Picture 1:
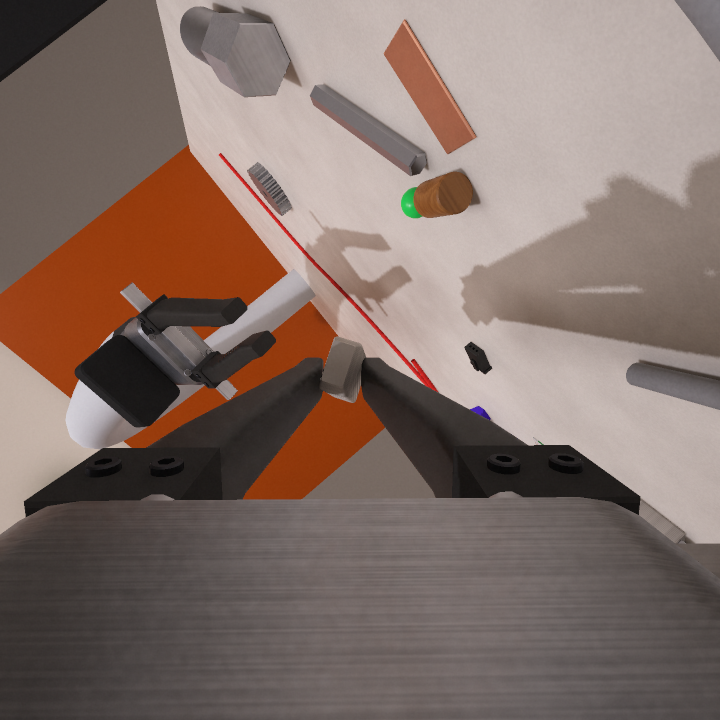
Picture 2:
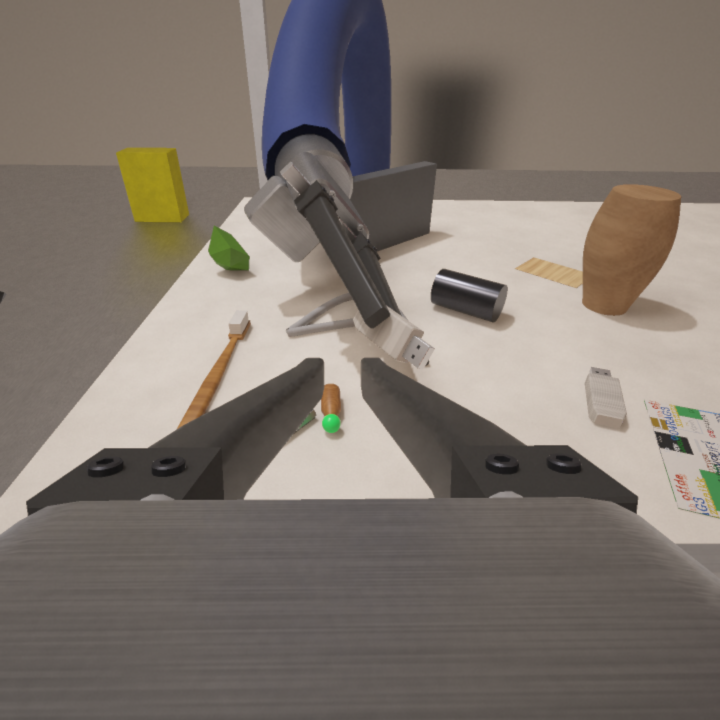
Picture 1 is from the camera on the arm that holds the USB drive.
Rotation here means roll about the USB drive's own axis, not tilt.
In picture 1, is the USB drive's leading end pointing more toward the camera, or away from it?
away
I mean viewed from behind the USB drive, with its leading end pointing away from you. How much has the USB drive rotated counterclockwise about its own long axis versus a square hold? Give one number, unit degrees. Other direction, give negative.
-18
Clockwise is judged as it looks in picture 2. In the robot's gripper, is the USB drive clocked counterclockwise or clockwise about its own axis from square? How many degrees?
counterclockwise, 18°
